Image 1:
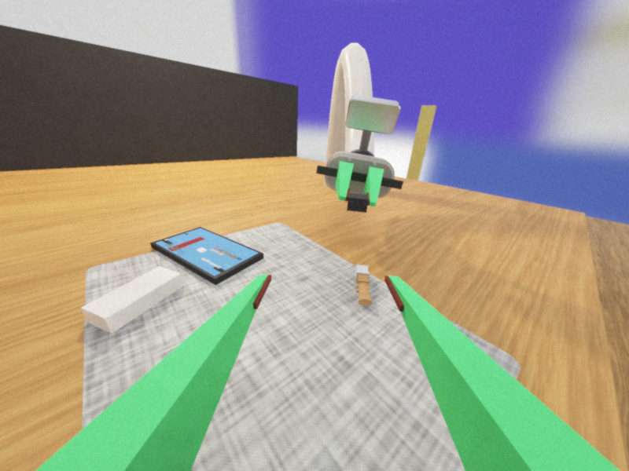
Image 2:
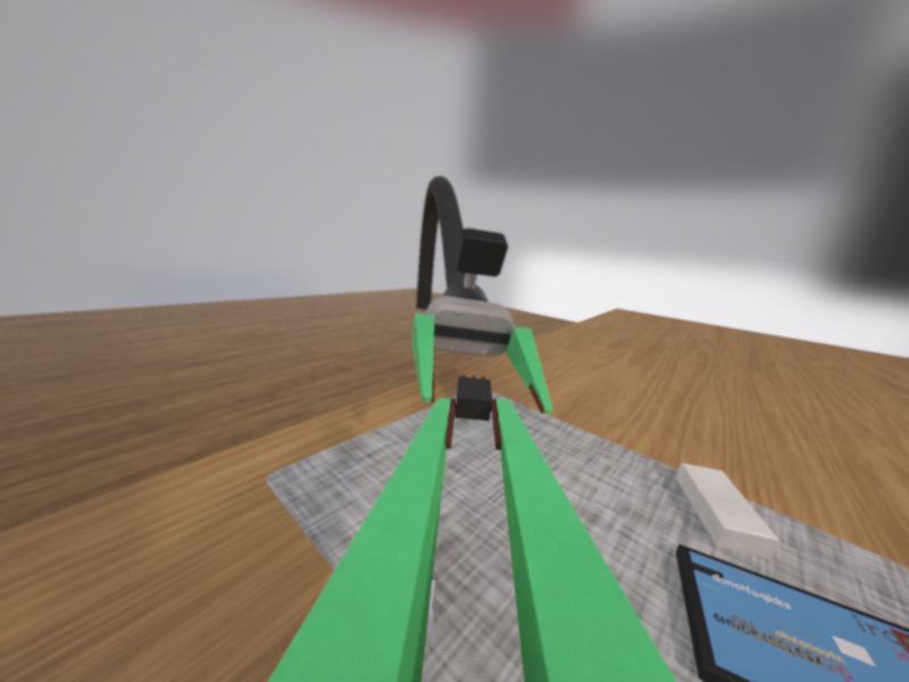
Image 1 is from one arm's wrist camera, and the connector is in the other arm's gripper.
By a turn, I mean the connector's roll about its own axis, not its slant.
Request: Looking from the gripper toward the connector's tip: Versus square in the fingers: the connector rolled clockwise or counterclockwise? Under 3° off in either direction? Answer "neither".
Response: clockwise

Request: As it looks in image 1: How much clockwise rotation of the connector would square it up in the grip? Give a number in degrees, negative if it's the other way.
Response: 5
